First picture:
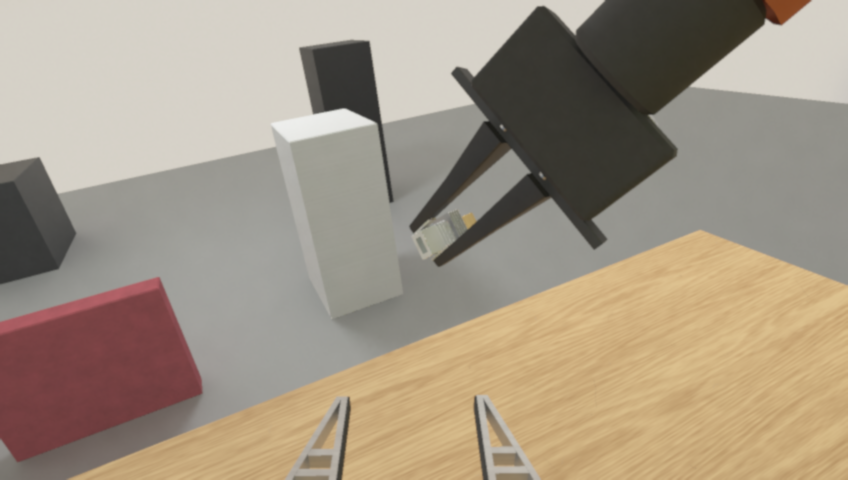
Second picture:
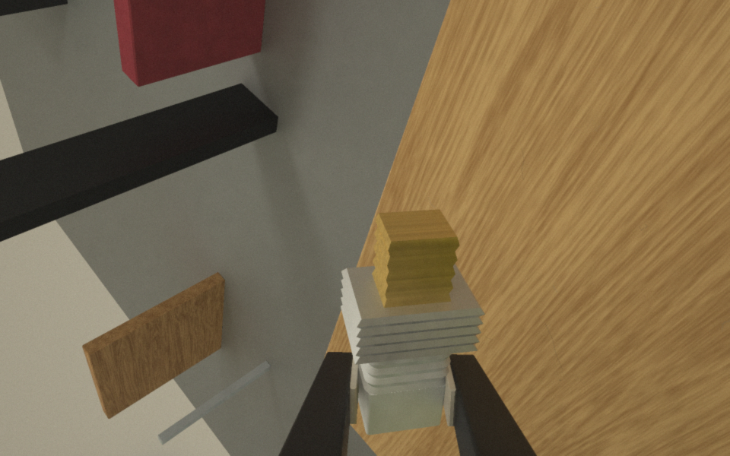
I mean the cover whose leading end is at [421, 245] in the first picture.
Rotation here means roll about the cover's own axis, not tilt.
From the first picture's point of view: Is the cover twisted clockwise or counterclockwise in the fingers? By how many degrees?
13° clockwise
